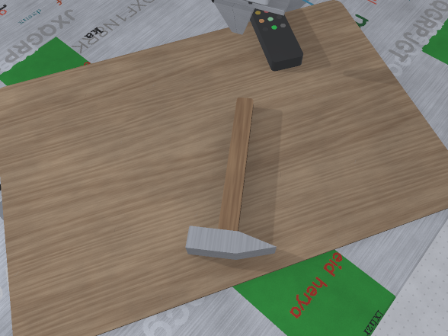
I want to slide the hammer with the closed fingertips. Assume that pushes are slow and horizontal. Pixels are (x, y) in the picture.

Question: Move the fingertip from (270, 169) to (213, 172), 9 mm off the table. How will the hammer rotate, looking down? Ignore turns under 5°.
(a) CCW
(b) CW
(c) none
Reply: a
